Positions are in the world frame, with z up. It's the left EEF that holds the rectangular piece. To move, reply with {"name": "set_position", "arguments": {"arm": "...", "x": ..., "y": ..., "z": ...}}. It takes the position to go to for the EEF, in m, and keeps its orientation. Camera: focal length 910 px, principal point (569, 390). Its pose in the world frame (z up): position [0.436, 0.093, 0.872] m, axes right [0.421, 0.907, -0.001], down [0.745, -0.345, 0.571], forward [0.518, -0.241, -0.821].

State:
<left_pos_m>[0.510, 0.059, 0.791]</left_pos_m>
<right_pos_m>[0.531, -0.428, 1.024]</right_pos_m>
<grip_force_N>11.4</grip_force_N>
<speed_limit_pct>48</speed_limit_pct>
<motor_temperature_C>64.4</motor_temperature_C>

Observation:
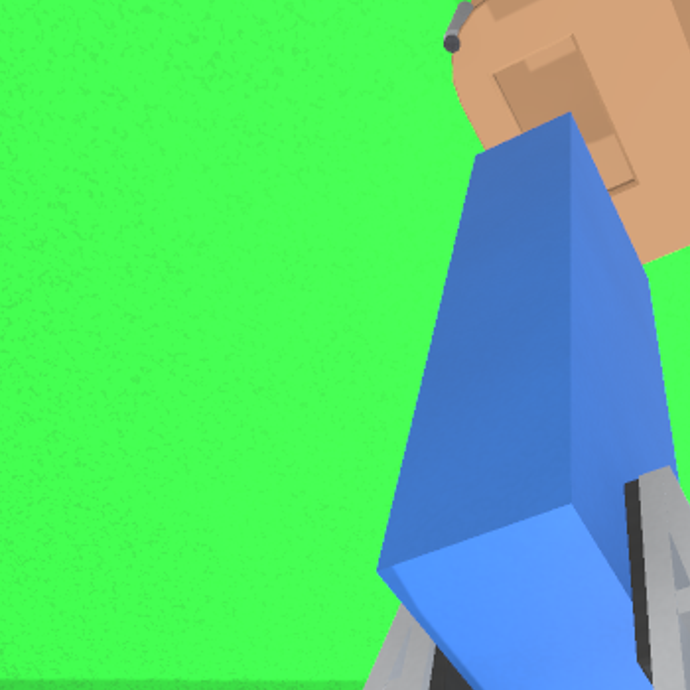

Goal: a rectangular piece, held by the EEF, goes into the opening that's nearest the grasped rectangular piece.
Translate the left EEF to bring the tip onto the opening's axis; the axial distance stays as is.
{"name": "set_position", "arguments": {"arm": "left", "x": 0.510, "y": 0.059, "z": 0.791}}
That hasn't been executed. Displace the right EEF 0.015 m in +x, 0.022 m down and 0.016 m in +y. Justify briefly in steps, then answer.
Now at [0.531, -0.428, 1.024]
Move by [0.015, 0.016, -0.022]
x: 0.531 + 0.015 = 0.546
y: -0.428 + 0.016 = -0.412
z: 1.024 - 0.022 = 1.002
Final answer: {"name": "set_position", "arguments": {"arm": "right", "x": 0.546, "y": -0.412, "z": 1.002}}
